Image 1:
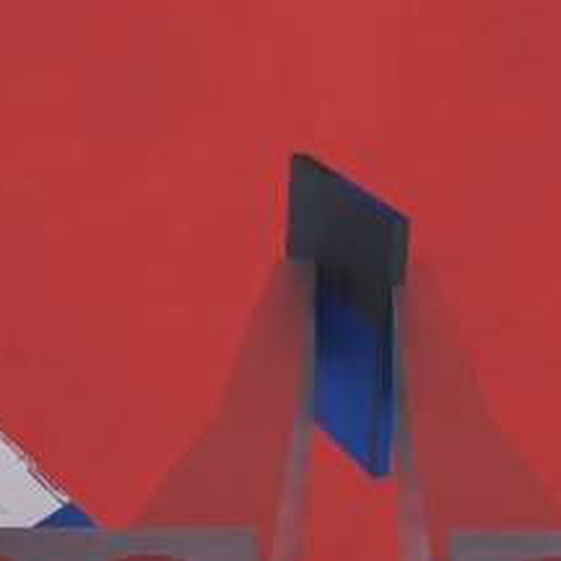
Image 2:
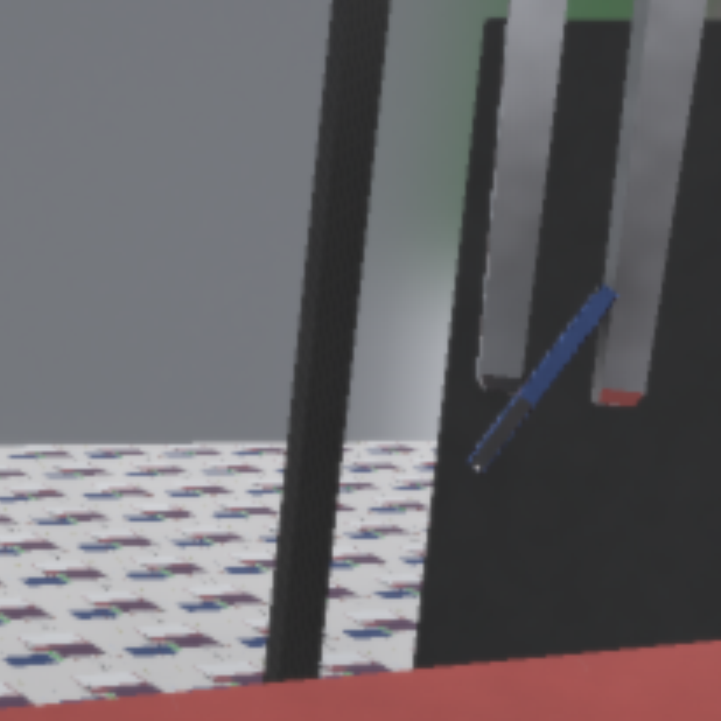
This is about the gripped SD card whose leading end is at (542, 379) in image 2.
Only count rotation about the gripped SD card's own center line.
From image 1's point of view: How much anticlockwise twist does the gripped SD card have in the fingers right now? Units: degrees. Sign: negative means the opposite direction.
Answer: 30
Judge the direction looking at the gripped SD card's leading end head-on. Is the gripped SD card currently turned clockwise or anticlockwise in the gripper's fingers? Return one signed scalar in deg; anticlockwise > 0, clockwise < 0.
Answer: -30
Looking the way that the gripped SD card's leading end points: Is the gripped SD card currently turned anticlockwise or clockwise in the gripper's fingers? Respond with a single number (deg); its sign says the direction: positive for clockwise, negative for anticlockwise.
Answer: -30
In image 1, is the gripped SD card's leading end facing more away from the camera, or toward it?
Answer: Away
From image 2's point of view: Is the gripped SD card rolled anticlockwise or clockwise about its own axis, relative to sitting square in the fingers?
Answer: Clockwise
